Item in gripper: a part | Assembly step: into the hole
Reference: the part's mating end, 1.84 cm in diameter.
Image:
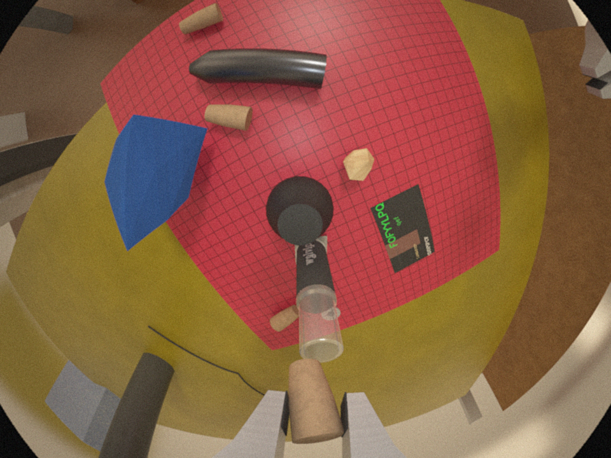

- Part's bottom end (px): (304, 366)
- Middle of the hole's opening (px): (321, 352)
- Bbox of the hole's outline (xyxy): [303, 342, 339, 360]
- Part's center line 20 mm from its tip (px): (312, 406)
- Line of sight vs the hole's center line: 56.8 deg
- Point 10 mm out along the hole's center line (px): (323, 367)
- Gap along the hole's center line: 16.3 mm
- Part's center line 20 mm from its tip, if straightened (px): (306, 406)
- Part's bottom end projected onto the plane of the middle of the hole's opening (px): (303, 339)
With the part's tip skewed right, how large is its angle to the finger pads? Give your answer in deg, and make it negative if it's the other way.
-12.0
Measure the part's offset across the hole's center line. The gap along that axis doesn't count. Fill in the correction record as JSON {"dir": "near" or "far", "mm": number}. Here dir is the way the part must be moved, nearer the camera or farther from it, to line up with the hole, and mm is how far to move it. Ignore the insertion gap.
{"dir": "far", "mm": 13.4}
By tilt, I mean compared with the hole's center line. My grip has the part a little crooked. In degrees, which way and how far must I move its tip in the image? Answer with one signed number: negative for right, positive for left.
-6.6°
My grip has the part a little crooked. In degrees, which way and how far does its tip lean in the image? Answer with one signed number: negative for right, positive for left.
6.6°
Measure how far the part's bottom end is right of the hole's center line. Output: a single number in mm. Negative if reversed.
-8.7
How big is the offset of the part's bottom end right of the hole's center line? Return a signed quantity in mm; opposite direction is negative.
-8.7
